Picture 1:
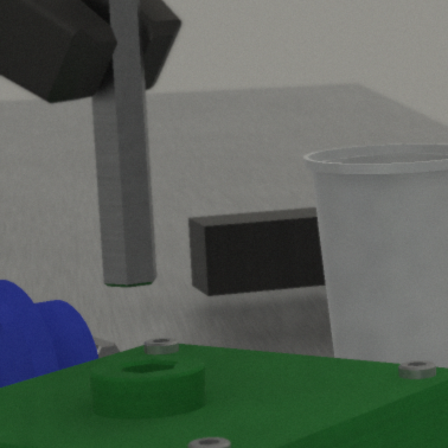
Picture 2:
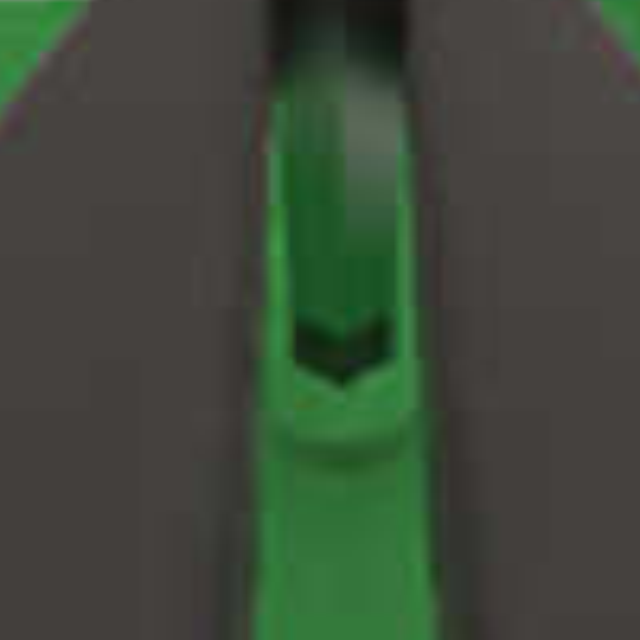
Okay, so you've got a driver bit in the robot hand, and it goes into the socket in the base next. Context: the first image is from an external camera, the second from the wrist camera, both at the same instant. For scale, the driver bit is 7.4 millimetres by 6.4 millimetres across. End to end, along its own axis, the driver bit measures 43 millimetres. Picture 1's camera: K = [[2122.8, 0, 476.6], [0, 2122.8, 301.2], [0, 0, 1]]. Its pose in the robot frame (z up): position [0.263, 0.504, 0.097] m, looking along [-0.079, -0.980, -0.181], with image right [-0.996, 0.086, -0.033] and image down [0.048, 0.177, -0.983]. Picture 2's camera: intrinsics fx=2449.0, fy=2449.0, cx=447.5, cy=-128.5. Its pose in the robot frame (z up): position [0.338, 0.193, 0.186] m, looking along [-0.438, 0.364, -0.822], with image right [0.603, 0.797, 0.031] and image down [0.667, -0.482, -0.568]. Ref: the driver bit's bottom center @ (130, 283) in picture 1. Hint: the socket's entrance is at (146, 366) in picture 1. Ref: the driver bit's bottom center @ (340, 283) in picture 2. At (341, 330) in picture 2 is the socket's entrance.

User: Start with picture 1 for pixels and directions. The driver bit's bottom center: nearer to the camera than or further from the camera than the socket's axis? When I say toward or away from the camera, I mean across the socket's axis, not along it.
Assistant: further
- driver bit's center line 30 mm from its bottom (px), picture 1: (116, 50)
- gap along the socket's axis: 10.8 mm
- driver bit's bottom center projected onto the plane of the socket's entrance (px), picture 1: (136, 364)
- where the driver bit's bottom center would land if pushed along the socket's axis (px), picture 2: (341, 356)
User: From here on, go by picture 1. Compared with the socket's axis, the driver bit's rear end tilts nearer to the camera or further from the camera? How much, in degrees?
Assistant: 0 deg
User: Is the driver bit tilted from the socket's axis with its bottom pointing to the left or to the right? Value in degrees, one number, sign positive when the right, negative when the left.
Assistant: 0
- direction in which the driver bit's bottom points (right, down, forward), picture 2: [-0.03, 0.57, 0.82]
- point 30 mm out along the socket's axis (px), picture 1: (132, 136)
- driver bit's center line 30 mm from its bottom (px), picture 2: (337, 24)
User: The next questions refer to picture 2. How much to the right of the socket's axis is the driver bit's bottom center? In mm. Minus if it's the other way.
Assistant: 0.0
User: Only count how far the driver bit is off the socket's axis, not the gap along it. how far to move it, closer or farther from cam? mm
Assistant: farther, 1.8 mm
